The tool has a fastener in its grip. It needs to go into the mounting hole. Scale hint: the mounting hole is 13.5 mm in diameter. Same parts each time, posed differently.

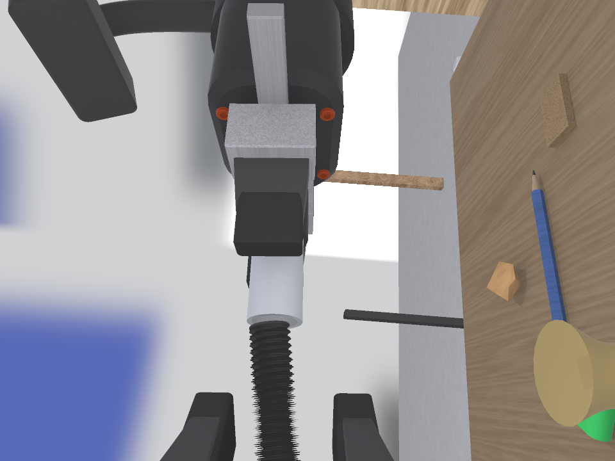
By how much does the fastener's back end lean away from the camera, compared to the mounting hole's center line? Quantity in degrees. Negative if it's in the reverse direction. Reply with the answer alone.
+3
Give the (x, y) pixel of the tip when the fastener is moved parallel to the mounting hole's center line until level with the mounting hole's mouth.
(269, 318)

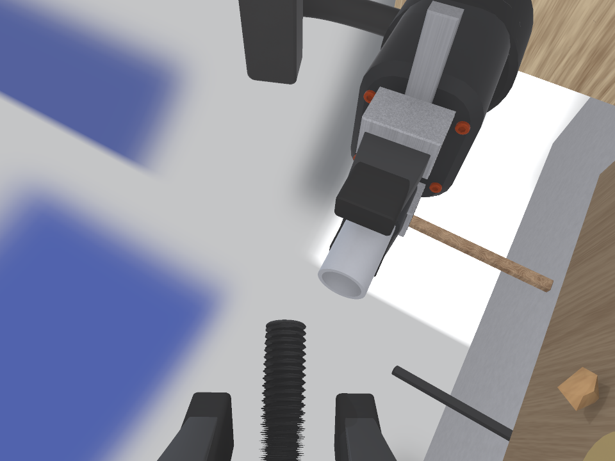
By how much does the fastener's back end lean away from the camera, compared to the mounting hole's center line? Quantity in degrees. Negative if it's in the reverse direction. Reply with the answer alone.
0
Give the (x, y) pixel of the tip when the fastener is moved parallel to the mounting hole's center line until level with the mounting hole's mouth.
(316, 267)

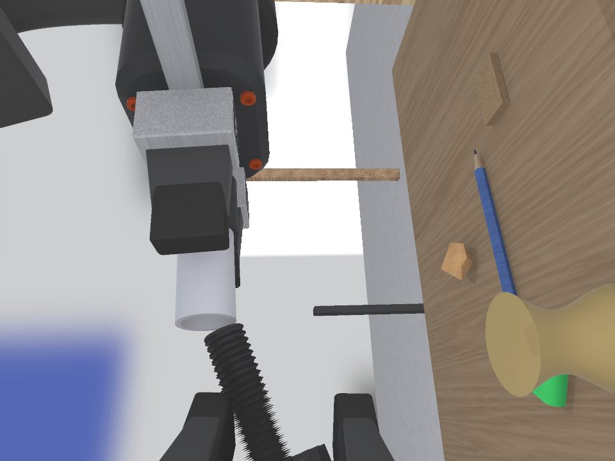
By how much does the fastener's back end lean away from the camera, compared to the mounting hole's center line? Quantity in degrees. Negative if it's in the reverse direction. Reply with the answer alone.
+1
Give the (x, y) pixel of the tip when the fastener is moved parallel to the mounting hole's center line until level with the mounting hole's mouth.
(223, 325)
